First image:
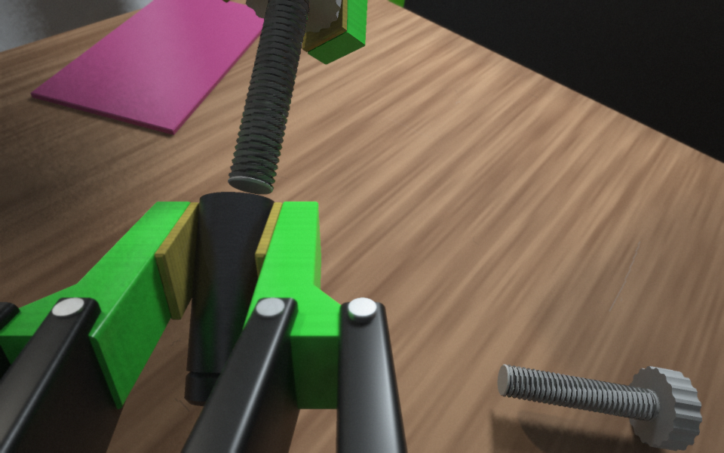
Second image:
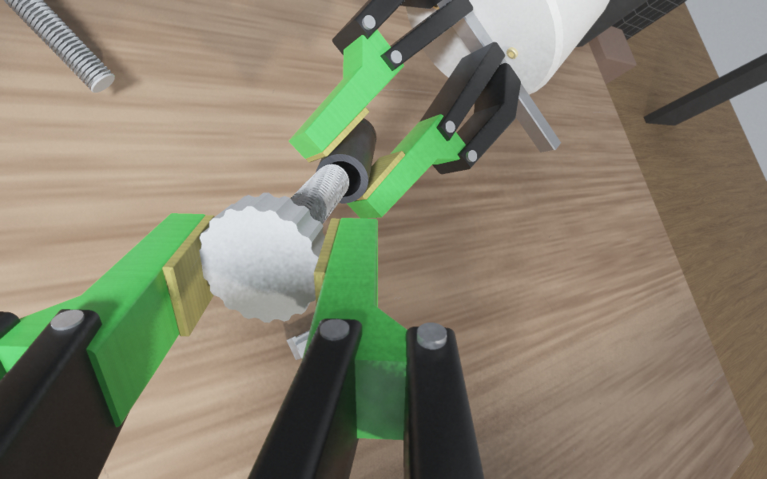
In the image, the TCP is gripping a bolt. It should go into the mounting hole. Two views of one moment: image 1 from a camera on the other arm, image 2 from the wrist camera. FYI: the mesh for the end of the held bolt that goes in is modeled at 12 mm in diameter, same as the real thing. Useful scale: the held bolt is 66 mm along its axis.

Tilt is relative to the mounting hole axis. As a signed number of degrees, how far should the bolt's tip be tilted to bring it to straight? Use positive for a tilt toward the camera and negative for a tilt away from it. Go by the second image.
+3°

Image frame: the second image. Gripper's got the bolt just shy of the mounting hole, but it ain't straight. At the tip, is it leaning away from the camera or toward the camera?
Away

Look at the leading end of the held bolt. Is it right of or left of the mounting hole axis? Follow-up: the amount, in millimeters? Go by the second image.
2.7 mm left

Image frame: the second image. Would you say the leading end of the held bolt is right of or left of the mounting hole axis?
Left

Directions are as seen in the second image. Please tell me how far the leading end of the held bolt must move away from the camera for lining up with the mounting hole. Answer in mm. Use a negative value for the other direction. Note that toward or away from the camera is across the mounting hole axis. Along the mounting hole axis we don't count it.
0.4

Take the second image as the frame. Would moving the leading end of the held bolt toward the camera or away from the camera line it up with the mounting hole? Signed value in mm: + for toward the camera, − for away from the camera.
-0.4

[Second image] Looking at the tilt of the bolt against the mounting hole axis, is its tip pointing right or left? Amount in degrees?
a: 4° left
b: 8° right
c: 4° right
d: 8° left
b

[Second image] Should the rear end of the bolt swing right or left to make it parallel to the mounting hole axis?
Right
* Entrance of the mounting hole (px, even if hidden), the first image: (238, 202)
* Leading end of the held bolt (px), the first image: (250, 187)
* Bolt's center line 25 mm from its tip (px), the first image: (268, 100)
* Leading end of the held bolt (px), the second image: (332, 180)
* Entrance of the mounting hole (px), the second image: (341, 179)
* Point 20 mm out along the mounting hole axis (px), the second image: (333, 204)
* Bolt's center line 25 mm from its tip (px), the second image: (311, 205)
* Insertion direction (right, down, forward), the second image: [0.05, -0.50, 0.86]
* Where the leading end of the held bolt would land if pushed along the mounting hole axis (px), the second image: (334, 175)
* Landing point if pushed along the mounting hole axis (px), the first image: (249, 203)

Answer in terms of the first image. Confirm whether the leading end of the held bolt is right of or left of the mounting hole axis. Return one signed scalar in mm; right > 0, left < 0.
2.7

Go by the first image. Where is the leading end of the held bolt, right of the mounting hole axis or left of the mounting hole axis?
Right
